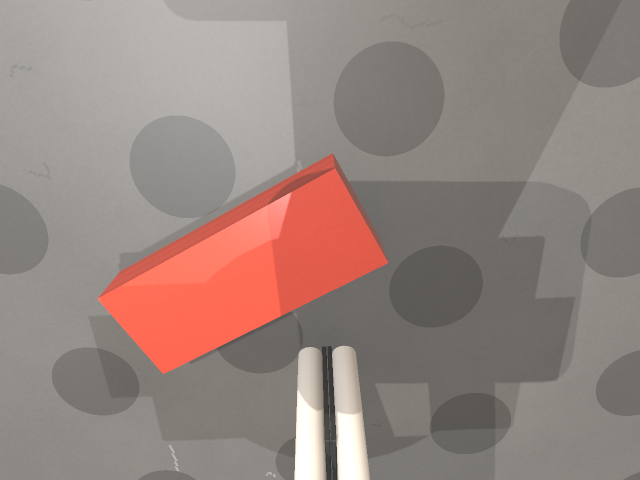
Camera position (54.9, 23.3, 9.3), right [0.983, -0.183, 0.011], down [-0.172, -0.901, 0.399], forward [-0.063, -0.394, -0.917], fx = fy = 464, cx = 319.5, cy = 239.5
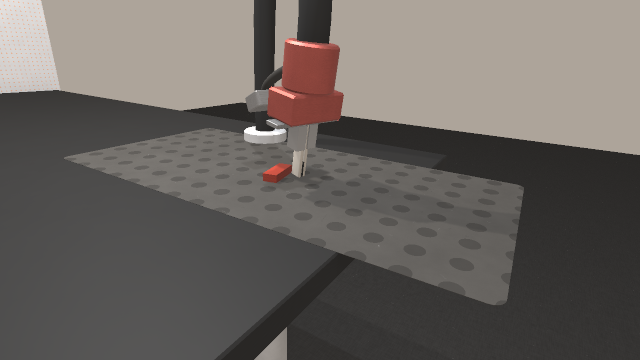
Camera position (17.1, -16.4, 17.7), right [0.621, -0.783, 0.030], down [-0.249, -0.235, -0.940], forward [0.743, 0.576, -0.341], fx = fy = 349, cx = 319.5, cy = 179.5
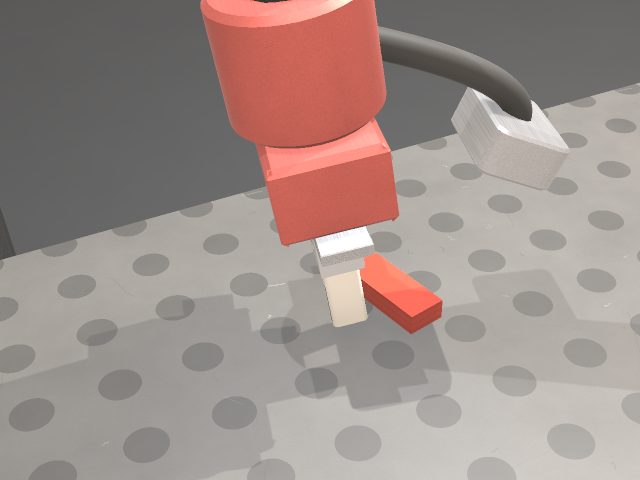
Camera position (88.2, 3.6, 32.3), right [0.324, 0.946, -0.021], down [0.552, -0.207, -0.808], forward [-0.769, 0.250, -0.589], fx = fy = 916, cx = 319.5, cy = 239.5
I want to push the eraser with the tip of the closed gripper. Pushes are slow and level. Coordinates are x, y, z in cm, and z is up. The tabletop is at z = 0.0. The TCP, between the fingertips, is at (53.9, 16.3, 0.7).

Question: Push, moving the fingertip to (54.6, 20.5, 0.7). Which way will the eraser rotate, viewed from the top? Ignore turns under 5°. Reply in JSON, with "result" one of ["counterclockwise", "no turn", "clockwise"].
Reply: {"result": "counterclockwise"}

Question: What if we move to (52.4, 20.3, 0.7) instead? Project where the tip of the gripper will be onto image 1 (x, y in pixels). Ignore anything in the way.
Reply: (218, 227)

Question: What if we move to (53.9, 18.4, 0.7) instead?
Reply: (310, 296)
